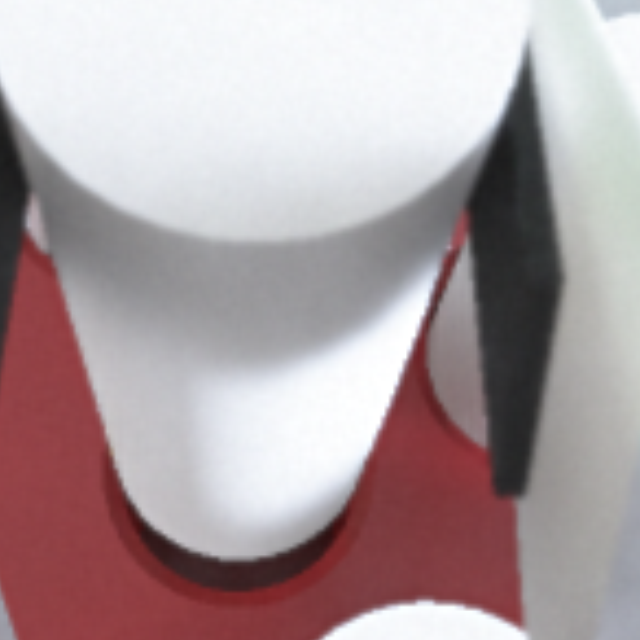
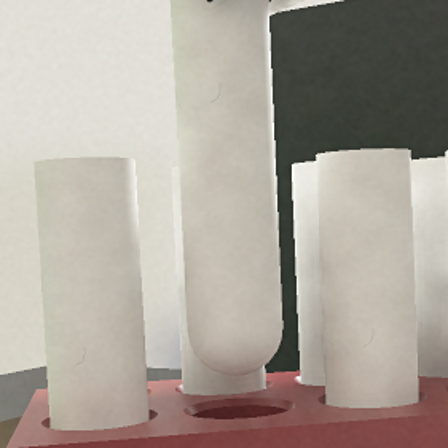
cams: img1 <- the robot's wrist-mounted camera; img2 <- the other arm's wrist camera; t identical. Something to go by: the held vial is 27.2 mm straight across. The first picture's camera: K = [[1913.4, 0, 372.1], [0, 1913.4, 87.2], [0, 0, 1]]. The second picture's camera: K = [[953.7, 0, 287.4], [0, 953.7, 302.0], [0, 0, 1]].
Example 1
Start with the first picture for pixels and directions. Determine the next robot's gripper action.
It's lined up and straight, so push it straight in.
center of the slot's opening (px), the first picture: (240, 467)
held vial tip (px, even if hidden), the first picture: (239, 451)
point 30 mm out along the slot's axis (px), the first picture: (241, 416)
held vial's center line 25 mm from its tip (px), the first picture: (241, 406)
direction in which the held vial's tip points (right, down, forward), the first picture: [-0.07, 0.36, 0.93]
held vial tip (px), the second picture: (237, 374)
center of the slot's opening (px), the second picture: (239, 407)
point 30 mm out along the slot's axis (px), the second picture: (234, 303)
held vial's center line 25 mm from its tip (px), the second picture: (233, 287)
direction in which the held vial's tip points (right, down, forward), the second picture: [0.04, 1.00, 0.08]
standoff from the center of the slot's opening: 9.6 mm
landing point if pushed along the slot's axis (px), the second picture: (238, 407)
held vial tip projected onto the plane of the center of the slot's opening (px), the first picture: (239, 466)
